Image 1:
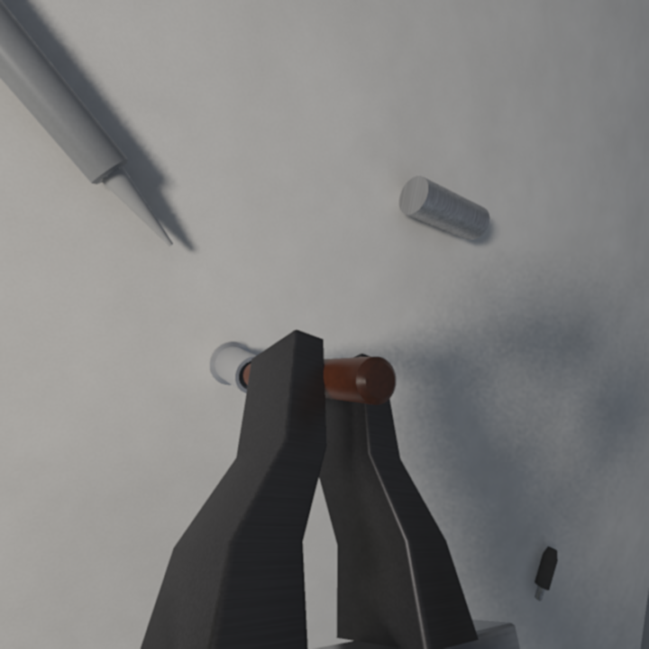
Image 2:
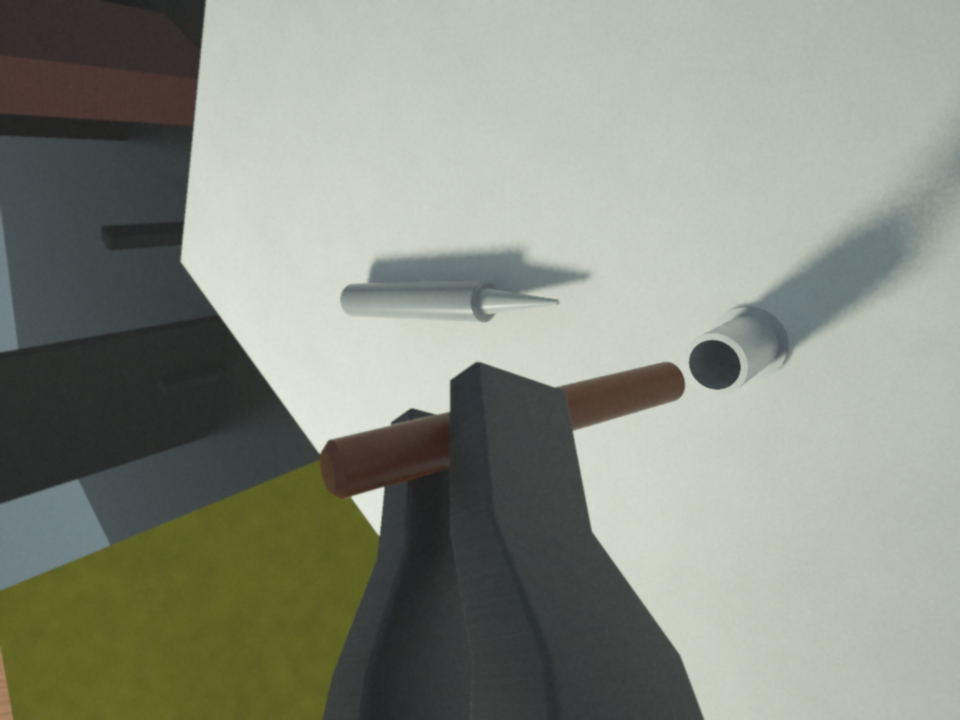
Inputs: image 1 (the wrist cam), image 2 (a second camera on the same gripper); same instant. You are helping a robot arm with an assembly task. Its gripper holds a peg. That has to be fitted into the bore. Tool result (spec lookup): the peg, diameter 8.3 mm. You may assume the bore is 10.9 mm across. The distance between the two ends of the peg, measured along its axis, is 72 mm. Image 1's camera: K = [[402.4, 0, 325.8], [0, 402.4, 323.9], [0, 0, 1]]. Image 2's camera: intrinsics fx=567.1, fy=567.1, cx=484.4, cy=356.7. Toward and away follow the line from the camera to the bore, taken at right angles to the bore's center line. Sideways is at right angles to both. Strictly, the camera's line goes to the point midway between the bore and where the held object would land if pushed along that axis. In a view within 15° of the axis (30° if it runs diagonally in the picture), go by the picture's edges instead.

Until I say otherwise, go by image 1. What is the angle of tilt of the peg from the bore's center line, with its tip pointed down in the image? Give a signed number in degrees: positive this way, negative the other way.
7

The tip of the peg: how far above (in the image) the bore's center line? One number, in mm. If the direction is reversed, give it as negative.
0

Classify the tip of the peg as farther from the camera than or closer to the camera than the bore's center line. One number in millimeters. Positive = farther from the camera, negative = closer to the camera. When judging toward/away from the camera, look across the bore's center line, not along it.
-5

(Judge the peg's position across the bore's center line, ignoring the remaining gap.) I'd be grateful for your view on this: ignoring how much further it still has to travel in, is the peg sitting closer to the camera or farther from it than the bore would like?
closer

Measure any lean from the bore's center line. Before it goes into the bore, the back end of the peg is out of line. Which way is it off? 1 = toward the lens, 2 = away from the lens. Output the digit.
1
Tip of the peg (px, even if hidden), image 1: [254, 375]
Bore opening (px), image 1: [253, 375]
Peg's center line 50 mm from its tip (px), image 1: [323, 378]
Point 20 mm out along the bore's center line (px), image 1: [279, 389]
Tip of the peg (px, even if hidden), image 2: [671, 380]
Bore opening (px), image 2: [714, 364]
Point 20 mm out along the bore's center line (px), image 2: [673, 390]
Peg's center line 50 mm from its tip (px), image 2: [464, 435]
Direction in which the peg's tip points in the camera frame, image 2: [0.83, -0.15, 0.55]
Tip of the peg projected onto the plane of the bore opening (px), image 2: [691, 368]
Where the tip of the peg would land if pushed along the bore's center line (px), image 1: [242, 368]

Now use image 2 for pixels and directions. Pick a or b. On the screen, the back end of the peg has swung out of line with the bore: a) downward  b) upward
b

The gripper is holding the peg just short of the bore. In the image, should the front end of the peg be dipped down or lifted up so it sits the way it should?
up
